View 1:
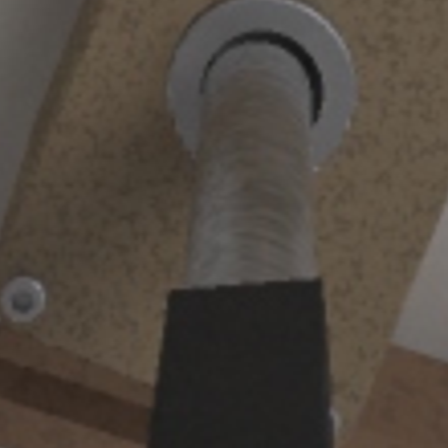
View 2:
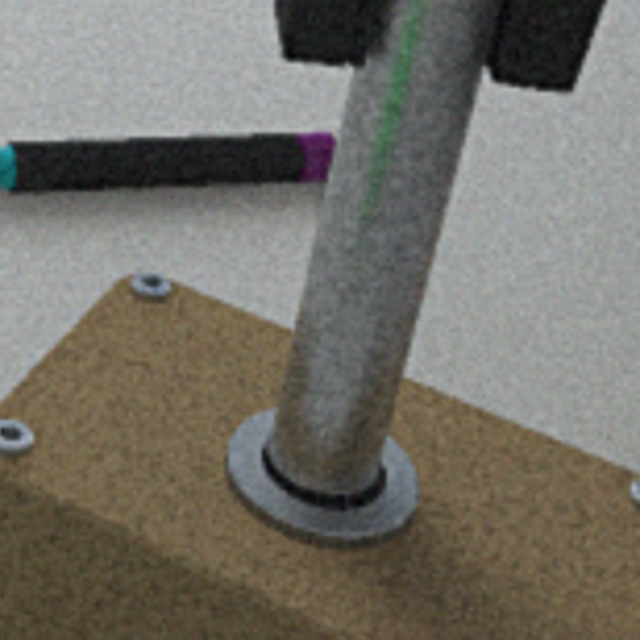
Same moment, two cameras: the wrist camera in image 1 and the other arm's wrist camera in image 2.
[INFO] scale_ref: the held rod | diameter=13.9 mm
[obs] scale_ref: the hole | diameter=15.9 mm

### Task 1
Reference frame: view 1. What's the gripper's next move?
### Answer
It's lined up and straight, so slide it straight in.
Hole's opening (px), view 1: (262, 92)
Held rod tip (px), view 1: (256, 97)
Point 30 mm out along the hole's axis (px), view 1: (256, 246)
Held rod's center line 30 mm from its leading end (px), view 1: (250, 253)
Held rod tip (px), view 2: (323, 456)
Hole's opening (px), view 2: (324, 466)
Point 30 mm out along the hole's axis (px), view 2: (371, 274)
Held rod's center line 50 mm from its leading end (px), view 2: (405, 119)
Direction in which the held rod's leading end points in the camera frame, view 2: [-0.09, 0.87, 0.49]
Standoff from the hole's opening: 2.1 mm
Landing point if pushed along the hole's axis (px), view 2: (320, 468)
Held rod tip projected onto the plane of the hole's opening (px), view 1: (257, 88)
